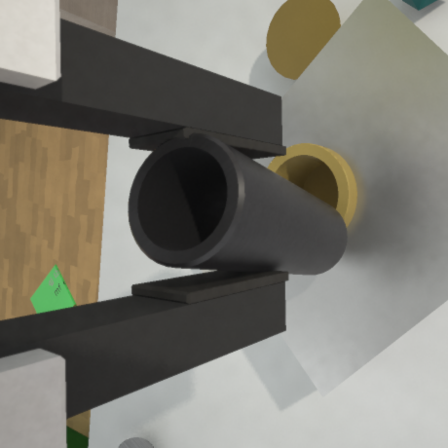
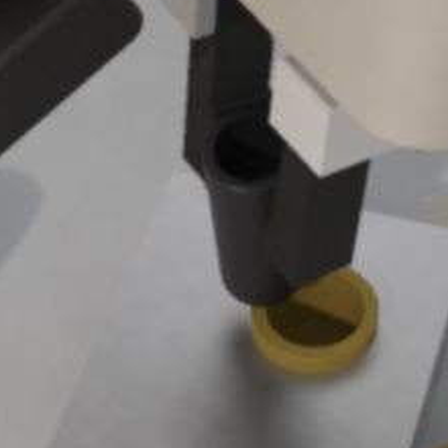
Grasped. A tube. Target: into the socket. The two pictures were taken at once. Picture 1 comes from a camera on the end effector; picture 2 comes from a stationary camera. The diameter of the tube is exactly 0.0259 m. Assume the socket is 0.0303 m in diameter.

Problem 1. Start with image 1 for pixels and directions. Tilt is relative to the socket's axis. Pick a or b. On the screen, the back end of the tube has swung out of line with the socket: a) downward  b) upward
b
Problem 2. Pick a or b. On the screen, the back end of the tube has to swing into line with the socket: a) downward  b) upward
a
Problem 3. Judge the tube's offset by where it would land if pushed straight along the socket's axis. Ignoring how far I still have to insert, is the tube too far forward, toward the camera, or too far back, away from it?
It's too far forward.
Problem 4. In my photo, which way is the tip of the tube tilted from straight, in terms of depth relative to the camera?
Away from the camera
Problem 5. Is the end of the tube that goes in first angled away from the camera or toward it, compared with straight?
away
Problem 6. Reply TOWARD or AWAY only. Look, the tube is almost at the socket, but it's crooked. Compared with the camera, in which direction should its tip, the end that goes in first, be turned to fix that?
TOWARD
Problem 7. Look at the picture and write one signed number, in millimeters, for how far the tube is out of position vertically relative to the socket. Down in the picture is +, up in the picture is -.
+15.4 mm
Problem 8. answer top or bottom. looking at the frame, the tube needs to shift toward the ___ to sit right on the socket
top
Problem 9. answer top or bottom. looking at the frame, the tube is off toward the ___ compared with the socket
bottom
